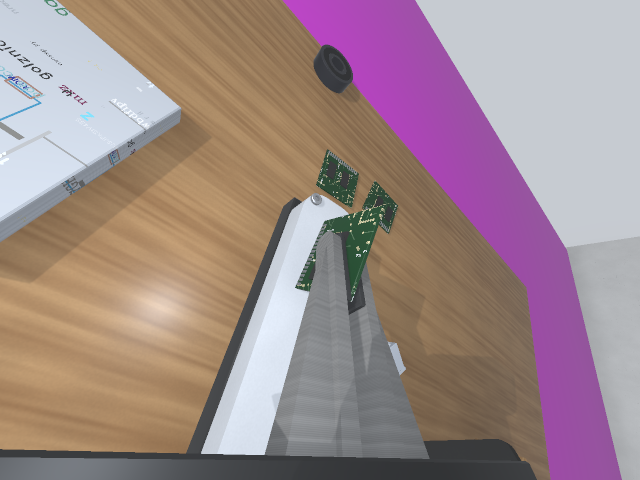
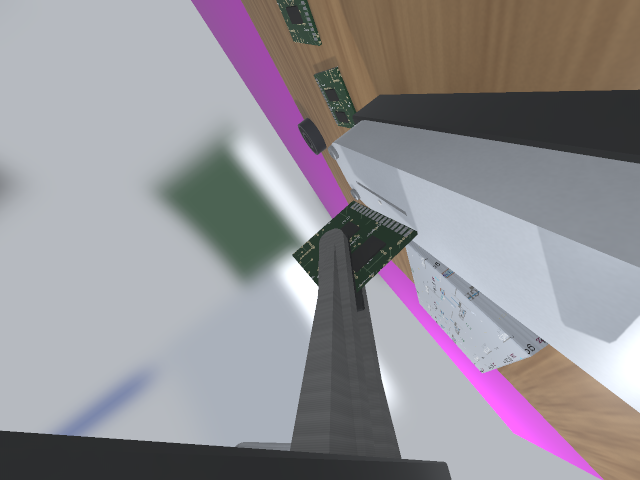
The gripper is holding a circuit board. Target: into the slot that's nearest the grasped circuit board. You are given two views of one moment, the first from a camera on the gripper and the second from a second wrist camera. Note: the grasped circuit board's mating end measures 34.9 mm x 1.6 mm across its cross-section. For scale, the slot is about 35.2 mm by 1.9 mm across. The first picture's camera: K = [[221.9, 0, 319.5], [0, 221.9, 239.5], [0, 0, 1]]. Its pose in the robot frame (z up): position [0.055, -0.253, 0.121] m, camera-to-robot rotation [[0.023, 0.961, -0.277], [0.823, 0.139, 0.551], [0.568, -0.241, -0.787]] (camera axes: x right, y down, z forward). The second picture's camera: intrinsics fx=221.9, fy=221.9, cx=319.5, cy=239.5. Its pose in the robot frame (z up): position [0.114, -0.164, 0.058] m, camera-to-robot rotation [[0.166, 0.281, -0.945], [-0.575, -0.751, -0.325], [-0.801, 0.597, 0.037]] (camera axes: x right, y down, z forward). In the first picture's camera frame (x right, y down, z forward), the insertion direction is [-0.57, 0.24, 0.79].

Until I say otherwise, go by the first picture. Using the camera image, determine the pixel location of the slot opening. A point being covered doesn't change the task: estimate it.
[319, 252]

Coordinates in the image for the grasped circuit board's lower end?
[311, 253]

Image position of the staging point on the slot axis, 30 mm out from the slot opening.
[363, 237]

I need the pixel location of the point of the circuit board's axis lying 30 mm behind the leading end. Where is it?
[354, 251]

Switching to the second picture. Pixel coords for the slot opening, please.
[377, 195]

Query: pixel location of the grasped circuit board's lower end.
[381, 214]

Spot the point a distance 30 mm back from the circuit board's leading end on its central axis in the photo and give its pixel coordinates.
[325, 265]

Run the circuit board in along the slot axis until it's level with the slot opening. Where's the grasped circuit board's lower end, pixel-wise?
[387, 209]

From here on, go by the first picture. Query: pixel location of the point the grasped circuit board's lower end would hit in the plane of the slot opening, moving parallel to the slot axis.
[308, 254]

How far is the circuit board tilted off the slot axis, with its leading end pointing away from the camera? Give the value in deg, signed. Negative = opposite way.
6

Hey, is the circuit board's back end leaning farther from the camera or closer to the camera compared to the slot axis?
Closer

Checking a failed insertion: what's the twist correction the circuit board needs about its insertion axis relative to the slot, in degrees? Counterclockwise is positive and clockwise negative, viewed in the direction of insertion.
3°

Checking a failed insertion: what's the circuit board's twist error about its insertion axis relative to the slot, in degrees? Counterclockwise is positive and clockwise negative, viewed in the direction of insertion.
-3°

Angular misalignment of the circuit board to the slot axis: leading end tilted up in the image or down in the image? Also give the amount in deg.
Up, 8 deg

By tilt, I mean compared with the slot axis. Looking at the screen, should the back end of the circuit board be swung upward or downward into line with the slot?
upward

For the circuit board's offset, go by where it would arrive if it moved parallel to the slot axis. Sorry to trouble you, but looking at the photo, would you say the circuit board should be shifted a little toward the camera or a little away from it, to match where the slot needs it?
away

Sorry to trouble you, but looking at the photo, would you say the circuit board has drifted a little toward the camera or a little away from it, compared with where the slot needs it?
toward

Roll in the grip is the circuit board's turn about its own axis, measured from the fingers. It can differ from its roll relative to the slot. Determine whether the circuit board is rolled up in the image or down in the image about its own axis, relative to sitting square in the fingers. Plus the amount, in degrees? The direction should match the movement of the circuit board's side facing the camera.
Up, 3 deg
